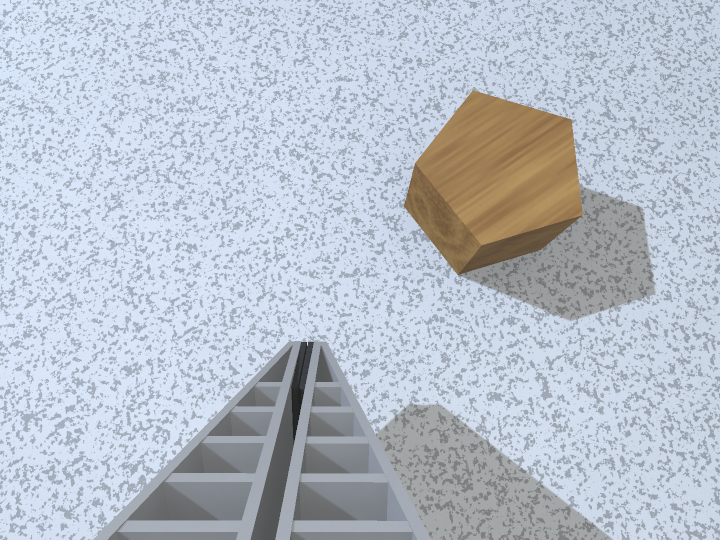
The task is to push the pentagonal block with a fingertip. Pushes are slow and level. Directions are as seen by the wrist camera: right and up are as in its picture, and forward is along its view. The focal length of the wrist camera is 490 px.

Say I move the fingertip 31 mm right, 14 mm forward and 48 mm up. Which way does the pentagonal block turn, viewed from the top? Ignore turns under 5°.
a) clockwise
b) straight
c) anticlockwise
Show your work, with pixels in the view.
The push goes from (308, 370) to (438, 168).
In the view, it goes mostly up.
The center of mass is at (489, 188). Projected to the push's height, it's at (498, 173).
The push's line passes left of the center of mass.
Pushing up, left of the center of mass, turns it clockwise.
Answer: a

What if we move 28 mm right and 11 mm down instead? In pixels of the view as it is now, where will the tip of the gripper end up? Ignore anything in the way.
(432, 420)

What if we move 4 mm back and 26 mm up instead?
(306, 253)

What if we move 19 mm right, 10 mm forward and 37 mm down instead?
(392, 516)
